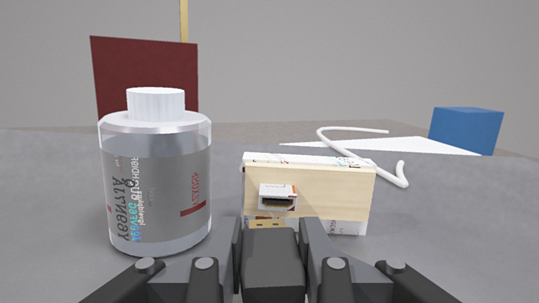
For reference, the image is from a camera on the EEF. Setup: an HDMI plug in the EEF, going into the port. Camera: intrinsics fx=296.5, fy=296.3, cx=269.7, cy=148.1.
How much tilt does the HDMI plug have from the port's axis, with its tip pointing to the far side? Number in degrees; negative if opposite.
-0.5
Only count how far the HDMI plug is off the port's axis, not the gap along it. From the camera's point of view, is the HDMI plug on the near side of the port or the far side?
The far side.
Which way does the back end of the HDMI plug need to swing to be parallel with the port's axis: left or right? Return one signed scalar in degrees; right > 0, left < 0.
-3.7
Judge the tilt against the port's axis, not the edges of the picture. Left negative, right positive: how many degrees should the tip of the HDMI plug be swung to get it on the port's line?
3.7°
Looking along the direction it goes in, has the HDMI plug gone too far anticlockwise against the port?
Yes
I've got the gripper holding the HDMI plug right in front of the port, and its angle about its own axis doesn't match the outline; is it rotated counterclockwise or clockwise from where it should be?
It's rotated 3.3° counterclockwise from where it should be.
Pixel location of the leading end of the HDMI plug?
(266, 223)
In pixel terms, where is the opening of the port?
(277, 202)
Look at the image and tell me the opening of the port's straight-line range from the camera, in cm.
13.7 cm
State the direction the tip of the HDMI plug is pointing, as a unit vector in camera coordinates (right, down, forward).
[-0.07, -0.29, 0.96]
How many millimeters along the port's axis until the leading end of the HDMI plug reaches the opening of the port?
17 mm
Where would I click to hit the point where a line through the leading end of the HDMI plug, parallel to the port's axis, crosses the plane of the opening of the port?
(267, 204)
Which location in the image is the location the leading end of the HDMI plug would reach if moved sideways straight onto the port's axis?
(278, 221)
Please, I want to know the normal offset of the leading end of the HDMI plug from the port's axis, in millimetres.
5 mm
